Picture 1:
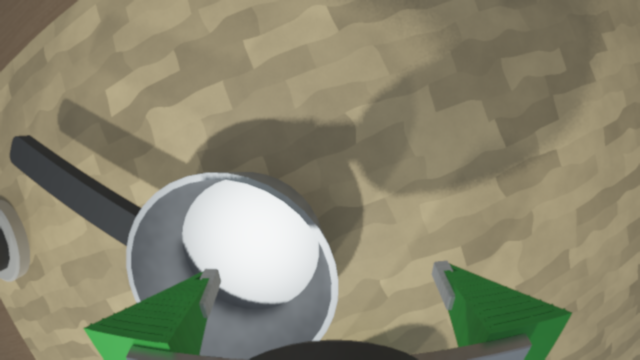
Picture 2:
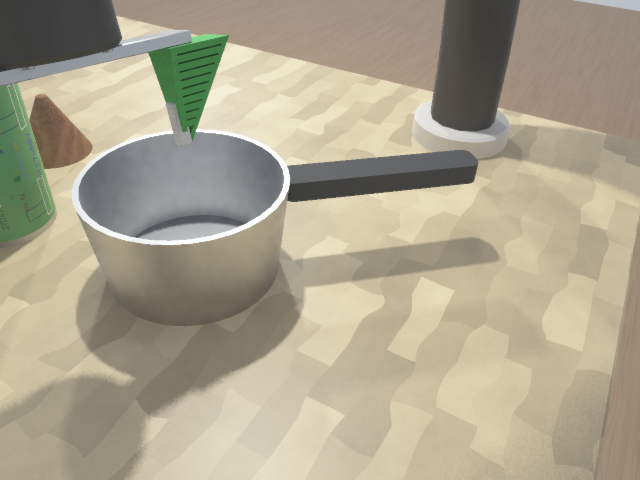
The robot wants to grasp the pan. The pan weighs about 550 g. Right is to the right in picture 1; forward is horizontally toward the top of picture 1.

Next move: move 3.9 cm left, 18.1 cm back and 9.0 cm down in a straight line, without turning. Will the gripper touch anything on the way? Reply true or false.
true
